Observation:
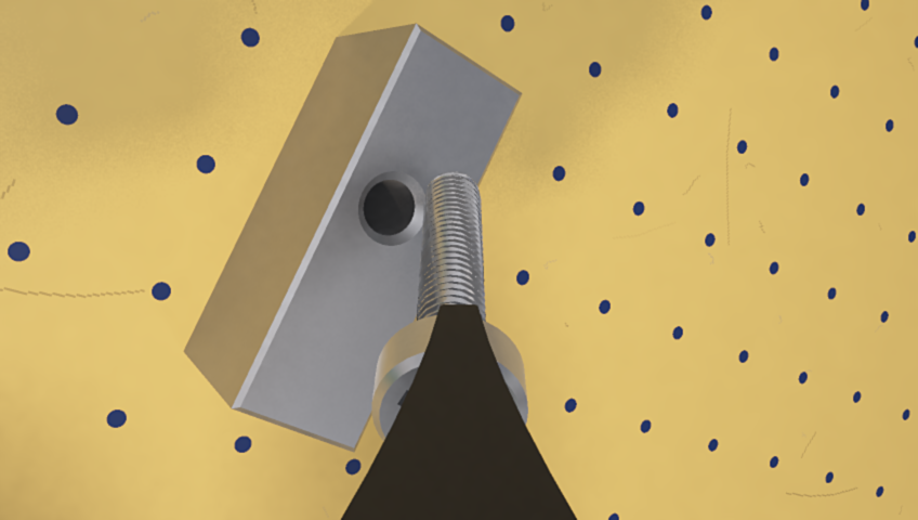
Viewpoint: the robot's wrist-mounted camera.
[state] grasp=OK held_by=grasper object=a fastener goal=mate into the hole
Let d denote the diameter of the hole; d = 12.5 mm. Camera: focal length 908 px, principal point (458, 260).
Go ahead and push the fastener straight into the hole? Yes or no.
No. Swing the fastener's rear end 27 degrees toward the top of the picture and 22 degrees away from the viewer, pivoting on its tip. Shift the fastener 6 mm toward the bottom of the picture and 7 mm toward the viewer. Then push it straight in.
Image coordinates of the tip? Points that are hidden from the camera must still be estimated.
(452, 195)
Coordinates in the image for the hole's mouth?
(393, 208)
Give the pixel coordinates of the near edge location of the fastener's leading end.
(428, 185)
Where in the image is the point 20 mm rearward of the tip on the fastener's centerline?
(452, 242)
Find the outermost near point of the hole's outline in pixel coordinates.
(367, 203)
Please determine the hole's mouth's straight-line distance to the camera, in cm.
20.1 cm
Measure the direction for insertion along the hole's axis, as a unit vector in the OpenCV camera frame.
[-0.47, -0.15, 0.87]
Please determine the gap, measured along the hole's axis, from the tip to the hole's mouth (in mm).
12
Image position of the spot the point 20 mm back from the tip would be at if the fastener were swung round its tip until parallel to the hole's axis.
(500, 205)
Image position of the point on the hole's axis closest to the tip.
(416, 214)
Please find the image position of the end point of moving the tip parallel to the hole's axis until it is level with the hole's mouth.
(428, 190)
